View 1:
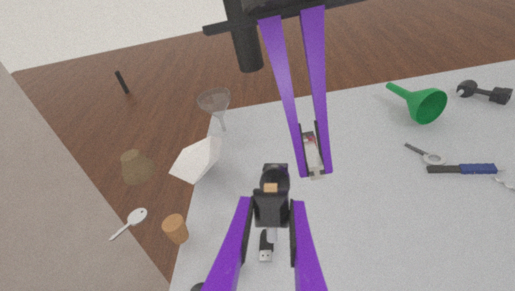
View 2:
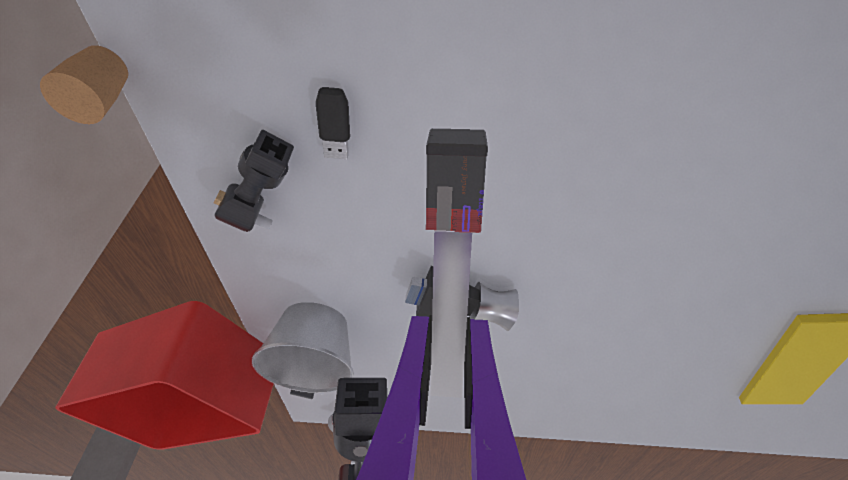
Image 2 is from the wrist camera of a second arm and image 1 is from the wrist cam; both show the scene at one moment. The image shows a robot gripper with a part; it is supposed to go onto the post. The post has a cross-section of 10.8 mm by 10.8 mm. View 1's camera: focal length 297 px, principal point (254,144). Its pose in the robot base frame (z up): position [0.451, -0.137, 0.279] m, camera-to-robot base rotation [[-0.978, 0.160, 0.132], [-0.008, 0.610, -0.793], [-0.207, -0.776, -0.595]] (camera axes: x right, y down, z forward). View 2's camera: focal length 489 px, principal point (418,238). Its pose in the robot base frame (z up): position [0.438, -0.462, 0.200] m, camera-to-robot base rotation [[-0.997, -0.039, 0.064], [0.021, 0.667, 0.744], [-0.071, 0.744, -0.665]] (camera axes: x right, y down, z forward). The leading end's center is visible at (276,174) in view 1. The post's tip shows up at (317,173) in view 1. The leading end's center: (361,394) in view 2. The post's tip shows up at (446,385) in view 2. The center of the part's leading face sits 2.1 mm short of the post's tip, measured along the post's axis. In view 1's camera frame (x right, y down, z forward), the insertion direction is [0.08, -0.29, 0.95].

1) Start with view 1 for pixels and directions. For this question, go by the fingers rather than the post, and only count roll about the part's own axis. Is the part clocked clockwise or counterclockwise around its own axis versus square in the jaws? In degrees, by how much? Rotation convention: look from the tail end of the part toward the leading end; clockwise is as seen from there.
counterclockwise, 5.4°
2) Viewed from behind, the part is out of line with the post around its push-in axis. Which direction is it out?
Clockwise
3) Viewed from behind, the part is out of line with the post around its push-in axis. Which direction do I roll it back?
Counterclockwise
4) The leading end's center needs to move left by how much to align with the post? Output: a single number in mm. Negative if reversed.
-30
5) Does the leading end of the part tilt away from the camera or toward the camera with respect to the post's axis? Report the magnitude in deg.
away, 2.2°
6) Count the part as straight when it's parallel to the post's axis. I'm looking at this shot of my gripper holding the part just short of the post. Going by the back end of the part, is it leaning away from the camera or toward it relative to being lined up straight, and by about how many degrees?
Toward the camera, 2.2°
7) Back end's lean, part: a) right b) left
b
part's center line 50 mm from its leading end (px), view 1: (271,205)
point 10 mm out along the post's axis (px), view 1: (318,178)
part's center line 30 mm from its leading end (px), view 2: (362,455)
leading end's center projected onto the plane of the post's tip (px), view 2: (361,389)
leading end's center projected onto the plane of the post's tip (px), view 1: (276,173)
